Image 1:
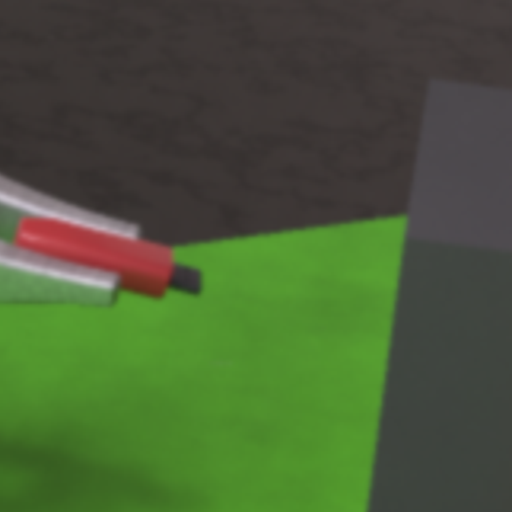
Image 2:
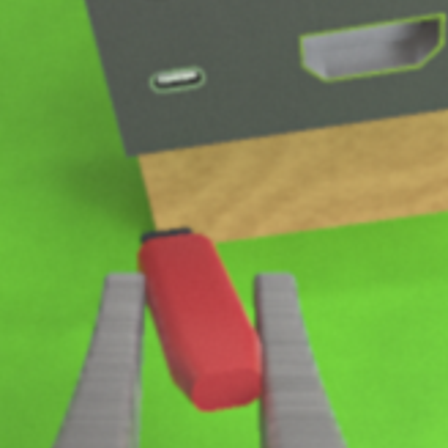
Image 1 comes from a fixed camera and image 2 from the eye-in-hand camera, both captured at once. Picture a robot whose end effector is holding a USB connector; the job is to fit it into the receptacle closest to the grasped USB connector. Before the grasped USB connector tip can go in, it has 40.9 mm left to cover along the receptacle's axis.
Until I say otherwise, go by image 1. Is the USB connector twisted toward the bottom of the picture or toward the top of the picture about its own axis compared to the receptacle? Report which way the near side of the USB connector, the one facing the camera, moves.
Down
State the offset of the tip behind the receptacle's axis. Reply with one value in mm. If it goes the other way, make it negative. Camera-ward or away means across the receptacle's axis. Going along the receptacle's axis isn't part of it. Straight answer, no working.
1.9
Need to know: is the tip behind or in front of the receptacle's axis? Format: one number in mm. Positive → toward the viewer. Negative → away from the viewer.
-1.9
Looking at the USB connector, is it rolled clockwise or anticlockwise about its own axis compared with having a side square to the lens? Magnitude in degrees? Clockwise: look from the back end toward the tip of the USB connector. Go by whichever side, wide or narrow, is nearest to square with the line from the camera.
Can't tell exactly from this view: probably between 46 degrees clockwise and 10 degrees clockwise. A closer look or another angle would help.
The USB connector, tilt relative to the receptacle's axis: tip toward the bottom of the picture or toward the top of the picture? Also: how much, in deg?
7 degrees down
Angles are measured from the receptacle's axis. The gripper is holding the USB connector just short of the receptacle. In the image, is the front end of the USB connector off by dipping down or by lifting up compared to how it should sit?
down
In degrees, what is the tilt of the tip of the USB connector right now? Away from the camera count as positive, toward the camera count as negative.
+16°
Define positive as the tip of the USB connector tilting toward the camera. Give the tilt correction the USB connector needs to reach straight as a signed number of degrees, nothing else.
16
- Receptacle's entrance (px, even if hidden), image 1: (396, 317)
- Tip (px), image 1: (199, 282)
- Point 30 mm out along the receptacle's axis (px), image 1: (250, 298)
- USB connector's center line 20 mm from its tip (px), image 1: (105, 258)
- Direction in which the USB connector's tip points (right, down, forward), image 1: [0.91, 0.29, 0.30]
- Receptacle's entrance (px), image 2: (177, 80)
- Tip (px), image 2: (166, 235)
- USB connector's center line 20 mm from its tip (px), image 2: (194, 307)
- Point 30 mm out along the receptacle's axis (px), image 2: (181, 190)
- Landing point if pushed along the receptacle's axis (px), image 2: (163, 77)
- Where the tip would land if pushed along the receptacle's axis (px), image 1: (397, 308)
